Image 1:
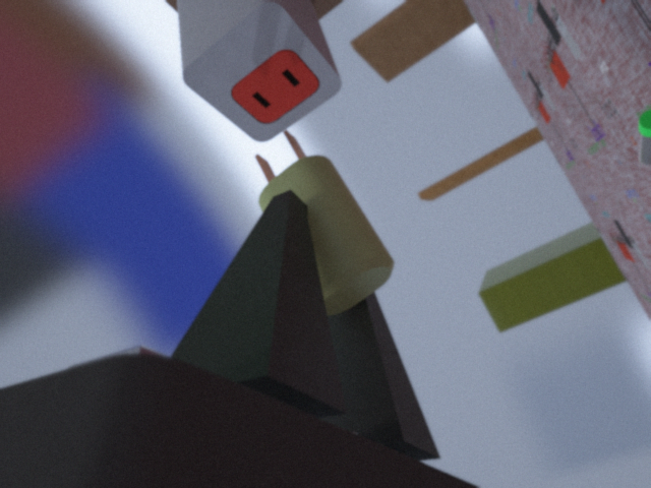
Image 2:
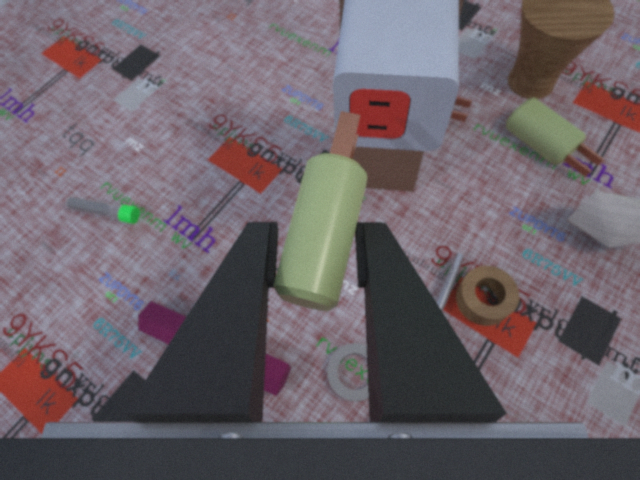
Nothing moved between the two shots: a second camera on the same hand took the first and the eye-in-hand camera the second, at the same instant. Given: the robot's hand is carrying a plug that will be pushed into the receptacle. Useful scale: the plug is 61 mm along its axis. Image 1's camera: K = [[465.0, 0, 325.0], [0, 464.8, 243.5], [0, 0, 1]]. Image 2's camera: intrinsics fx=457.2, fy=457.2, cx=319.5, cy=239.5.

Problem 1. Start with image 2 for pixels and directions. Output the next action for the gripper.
Swing the plug's rear end 7.2 deg right and 10.0 deg toward the camera, pivoting on its tip. Twist it 2.7 deg counterclockwise, as seen from its rear end. Move the plug 9 mm right and 10 mm away from the camera. Then guide it straight in.

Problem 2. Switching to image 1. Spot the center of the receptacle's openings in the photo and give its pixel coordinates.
(276, 89)

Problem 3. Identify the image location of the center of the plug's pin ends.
(274, 146)

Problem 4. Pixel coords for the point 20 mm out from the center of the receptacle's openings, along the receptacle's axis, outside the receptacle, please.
(286, 129)

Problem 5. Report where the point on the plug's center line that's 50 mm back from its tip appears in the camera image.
(337, 260)

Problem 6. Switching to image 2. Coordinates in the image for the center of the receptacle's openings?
(378, 115)

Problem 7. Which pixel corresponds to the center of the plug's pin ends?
(350, 123)

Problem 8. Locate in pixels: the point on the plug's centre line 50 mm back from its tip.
(313, 267)

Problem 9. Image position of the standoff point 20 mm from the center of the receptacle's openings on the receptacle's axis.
(374, 161)

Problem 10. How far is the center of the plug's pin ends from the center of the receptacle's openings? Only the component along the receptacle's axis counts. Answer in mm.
13 mm

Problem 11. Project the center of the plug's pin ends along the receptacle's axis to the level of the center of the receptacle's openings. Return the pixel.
(353, 94)

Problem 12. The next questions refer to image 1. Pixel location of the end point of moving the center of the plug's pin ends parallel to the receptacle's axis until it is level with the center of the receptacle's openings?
(269, 121)

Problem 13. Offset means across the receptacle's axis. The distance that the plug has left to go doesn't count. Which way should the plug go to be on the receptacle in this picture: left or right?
right

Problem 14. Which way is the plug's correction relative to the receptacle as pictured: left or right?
Right
